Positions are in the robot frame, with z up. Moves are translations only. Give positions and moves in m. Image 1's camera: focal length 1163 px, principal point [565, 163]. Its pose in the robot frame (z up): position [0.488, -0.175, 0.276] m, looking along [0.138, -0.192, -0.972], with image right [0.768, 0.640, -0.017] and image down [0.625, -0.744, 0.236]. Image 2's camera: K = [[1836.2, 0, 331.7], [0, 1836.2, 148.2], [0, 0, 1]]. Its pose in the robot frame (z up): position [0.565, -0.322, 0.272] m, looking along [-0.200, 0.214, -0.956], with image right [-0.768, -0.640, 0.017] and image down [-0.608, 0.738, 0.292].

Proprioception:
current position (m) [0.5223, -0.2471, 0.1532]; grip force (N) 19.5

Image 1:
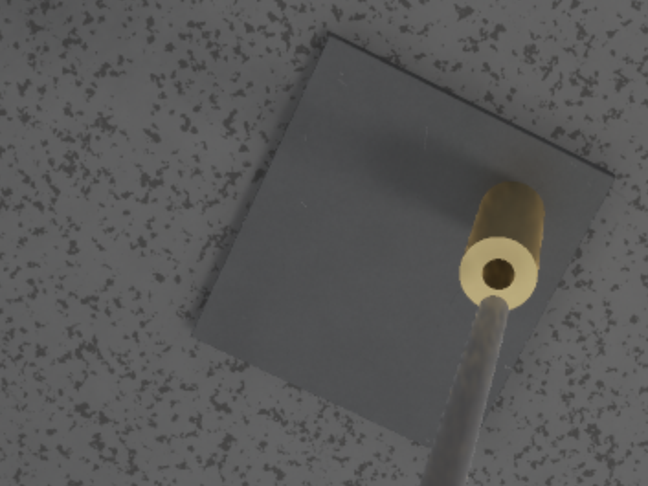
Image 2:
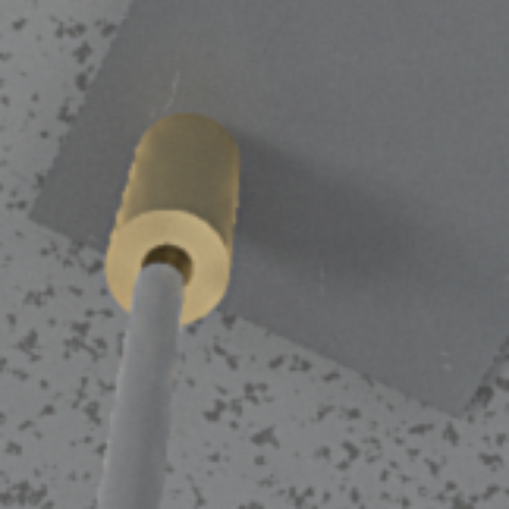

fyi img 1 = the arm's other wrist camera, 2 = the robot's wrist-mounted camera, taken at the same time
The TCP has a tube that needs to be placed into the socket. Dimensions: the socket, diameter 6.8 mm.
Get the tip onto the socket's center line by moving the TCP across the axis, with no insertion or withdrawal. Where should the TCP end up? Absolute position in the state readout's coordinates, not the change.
[0.5205, -0.2450, 0.1532]
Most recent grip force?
19.5 N
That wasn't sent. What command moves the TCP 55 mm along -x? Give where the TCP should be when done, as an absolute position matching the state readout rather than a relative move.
[0.4673, -0.2471, 0.1532]
